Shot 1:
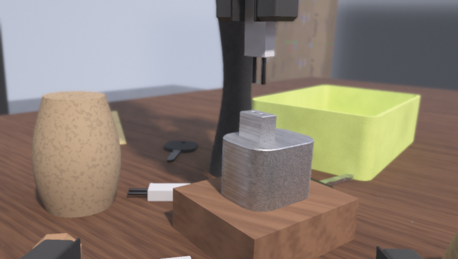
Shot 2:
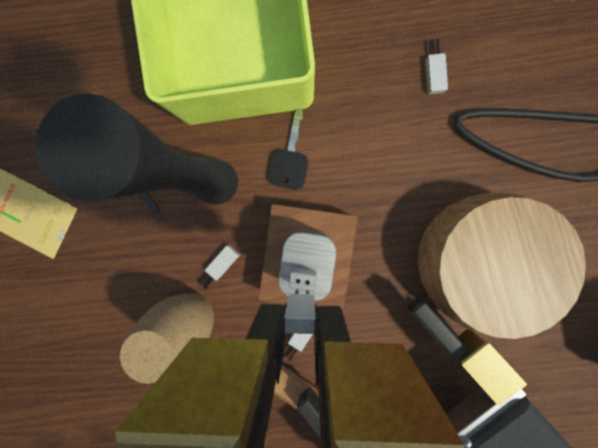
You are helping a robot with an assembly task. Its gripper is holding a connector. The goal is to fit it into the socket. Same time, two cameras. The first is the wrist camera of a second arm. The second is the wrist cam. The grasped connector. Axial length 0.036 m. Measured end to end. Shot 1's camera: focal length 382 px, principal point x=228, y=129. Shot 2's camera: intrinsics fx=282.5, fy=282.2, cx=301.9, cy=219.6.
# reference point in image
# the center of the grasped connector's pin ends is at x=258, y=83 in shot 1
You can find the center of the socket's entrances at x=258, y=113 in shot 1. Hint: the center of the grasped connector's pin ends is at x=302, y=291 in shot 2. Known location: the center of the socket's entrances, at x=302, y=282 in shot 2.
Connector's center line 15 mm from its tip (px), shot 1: x=259, y=48
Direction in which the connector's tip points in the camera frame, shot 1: [0.00, 0.96, 0.27]
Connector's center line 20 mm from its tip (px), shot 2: x=301, y=308
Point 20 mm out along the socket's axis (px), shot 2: x=301, y=293
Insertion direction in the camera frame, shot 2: [0.03, -0.04, 1.00]
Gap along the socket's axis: 12.9 mm
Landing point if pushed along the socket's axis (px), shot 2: x=303, y=284
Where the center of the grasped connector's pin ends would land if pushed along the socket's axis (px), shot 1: x=256, y=113
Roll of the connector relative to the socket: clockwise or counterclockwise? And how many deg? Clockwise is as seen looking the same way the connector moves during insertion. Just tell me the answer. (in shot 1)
7 deg counterclockwise
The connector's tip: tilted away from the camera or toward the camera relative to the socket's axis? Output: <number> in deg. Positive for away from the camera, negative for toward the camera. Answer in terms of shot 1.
2
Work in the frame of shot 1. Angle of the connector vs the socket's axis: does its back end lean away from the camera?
No
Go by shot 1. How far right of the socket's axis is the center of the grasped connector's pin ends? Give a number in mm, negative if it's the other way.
-0.6
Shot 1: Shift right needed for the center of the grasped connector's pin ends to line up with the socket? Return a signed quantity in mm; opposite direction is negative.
0.6
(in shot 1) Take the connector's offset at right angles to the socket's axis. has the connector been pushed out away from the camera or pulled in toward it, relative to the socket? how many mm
pulled in toward the camera, 1.1 mm
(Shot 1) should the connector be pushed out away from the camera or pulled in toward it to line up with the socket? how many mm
pushed out away from the camera, 1.1 mm
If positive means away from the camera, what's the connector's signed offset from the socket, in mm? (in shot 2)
+1.2 mm
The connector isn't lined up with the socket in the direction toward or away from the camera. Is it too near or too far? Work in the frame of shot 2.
Too far
